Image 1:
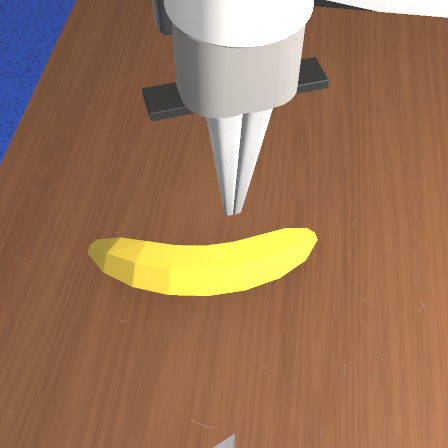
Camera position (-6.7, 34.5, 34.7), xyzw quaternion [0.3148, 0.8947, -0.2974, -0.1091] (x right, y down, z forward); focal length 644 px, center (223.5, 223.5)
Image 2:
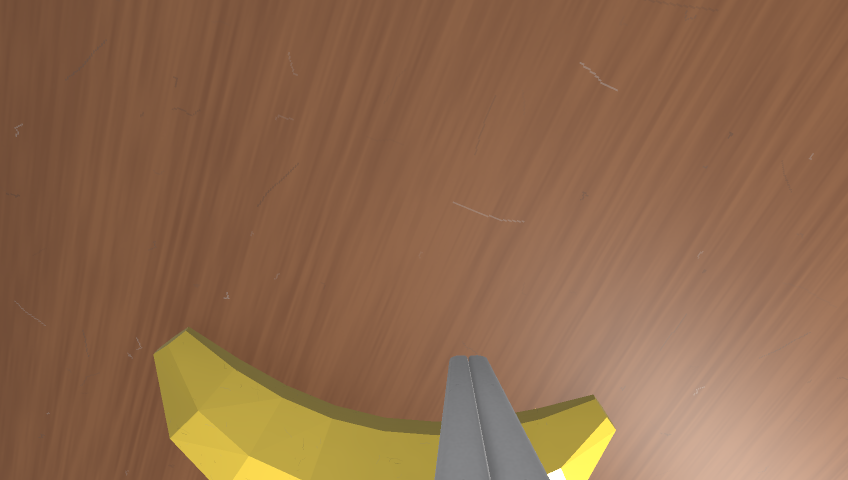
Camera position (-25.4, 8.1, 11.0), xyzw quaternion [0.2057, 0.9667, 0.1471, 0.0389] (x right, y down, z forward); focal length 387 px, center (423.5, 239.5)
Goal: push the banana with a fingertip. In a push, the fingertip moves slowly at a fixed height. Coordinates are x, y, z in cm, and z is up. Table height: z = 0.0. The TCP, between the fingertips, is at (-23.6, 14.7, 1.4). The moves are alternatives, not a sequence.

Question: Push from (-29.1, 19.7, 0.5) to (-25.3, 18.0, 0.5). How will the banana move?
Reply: It slides along with almost no turn.

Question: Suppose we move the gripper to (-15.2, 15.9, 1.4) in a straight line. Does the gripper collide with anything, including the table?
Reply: Yes.
